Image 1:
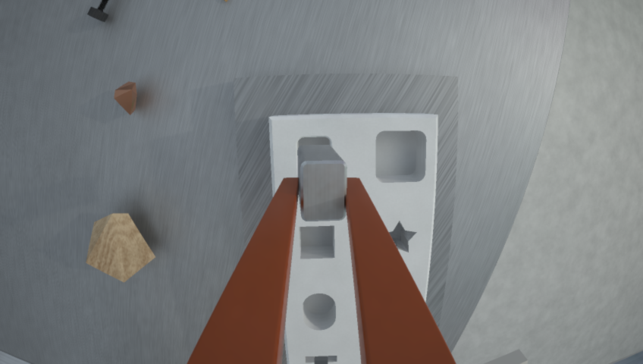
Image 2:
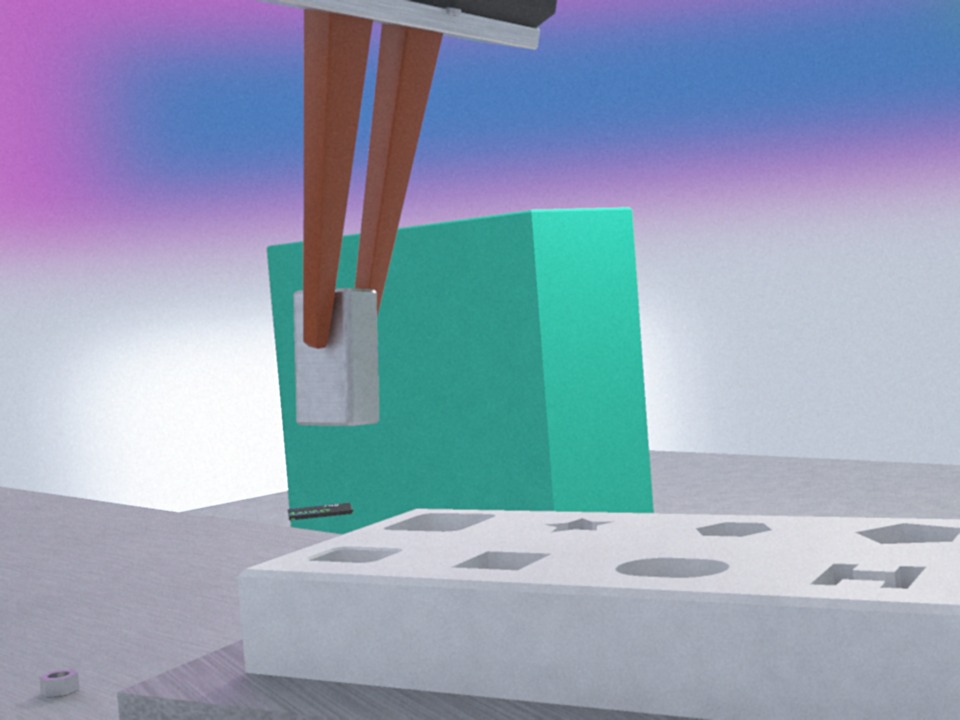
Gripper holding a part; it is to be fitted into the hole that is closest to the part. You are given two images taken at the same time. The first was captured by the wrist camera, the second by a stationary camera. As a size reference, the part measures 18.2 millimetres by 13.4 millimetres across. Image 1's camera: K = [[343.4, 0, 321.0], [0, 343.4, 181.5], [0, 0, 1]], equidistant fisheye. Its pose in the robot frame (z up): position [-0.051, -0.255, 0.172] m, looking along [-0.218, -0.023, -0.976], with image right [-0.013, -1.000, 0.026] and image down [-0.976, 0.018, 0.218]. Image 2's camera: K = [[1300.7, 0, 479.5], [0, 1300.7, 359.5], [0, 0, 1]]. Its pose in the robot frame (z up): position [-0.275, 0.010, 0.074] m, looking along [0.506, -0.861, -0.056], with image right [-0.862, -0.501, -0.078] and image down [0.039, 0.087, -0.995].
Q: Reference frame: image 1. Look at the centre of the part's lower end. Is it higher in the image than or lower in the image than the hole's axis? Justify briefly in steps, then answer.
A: Tip at x=315, y=168, hole at x=314, y=158
Gap along the axis ≈ 33.7 mm
Pushed straight in, it lands at x=314, y=155
Its miss has a component of 3.2 px toward the top of the picture
Scale that way ≈ 2.06 px/mm
Offset = 3.2 / 2.06 = 1.6 mm
=> Higher
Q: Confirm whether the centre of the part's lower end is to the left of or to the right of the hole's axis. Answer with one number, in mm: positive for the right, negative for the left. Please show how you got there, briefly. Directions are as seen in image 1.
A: Tip at x=315, y=168, hole at x=314, y=158
Gap along the axis ≈ 33.7 mm
Pushed straight in, it lands at x=314, y=155
Its miss has a component of 0.1 px to the right
Scale that way ≈ 2.08 px/mm
Offset = 0.1 / 2.08 = 0.0 mm
=> 0.0
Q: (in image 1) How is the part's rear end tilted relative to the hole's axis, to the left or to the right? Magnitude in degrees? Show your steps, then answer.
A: Tip at x=315, y=168
30 mm back along its center line: x=322, y=188
If it were straight, that would be at x=315, y=186
The difference has a component of 6.8 px to the right
At about 3.35 px/mm, that's 6.8 / 3.35 = 2.0 mm
Its rear end leans asin(2.0 / 30) = 4° that way, so its tip points to the left
=> Right, 4 degrees
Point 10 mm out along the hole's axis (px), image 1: x=314, y=162
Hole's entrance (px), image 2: x=353, y=554
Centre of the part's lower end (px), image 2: x=338, y=423
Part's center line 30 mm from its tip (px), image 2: x=335, y=306
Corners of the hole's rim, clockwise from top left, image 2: x=302, y=559, x=339, y=546, x=405, y=549, x=369, y=562
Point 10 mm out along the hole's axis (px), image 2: x=350, y=515
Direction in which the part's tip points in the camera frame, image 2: [0.02, 1.00, 0.01]
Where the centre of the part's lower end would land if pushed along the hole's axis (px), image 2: x=349, y=554
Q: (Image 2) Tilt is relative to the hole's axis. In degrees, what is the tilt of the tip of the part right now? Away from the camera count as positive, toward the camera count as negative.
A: -2°
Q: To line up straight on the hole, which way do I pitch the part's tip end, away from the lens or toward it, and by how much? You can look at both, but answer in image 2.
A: Away from the lens, 2°
